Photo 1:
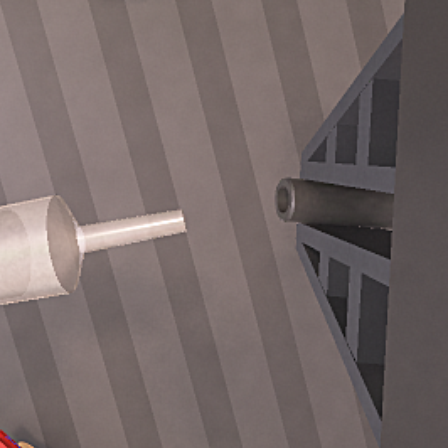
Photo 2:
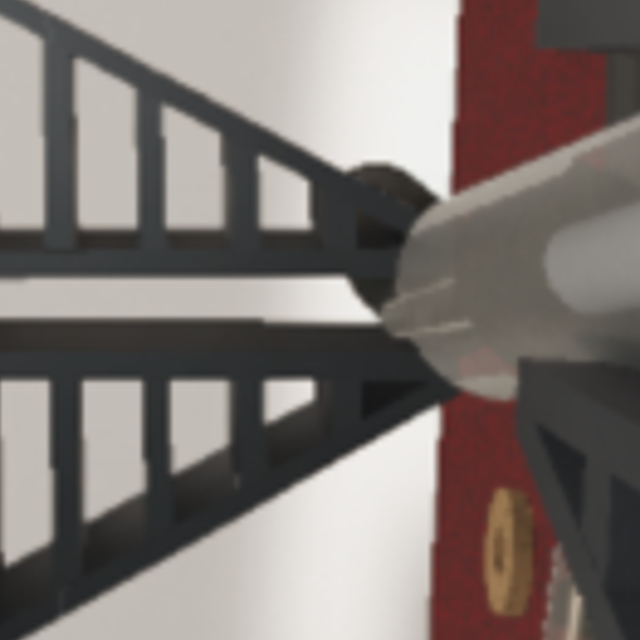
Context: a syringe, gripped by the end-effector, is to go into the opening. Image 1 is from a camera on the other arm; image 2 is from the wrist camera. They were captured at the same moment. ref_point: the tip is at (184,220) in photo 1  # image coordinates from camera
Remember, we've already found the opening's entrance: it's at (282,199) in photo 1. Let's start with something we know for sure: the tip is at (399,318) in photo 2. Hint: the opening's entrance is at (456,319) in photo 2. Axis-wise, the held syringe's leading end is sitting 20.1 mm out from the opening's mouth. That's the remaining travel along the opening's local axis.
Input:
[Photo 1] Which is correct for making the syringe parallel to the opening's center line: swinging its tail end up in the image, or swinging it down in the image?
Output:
up
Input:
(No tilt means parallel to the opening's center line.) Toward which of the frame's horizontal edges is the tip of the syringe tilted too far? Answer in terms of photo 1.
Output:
Toward the top edge
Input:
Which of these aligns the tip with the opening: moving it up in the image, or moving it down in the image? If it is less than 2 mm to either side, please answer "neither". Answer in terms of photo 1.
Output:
up
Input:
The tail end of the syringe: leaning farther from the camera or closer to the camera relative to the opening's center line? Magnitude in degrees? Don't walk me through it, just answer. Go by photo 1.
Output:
farther, 17.9°
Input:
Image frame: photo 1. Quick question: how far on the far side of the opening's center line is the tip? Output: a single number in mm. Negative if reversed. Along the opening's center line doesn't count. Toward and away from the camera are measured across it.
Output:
-7.5
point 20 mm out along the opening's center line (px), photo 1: (175,192)
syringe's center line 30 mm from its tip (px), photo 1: (16,251)
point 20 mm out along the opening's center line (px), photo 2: (488,361)
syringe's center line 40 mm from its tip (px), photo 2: (617,261)
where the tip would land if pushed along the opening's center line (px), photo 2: (379,282)
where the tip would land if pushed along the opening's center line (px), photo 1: (302,227)
